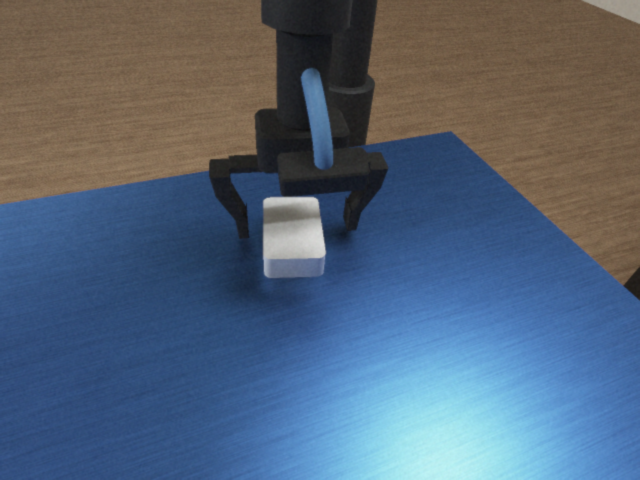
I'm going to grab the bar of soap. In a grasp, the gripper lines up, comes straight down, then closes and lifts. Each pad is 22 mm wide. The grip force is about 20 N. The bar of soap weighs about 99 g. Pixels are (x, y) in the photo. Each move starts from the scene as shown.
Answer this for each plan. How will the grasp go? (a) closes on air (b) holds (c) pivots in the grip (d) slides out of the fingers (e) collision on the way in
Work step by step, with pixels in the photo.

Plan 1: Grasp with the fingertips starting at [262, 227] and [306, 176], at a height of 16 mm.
Way in: a finger hits the bar of soap at [263, 221].
Answer: e

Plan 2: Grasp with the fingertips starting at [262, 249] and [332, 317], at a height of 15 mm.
Way in: a finger hits the bar of soap at [271, 236].
Answer: e
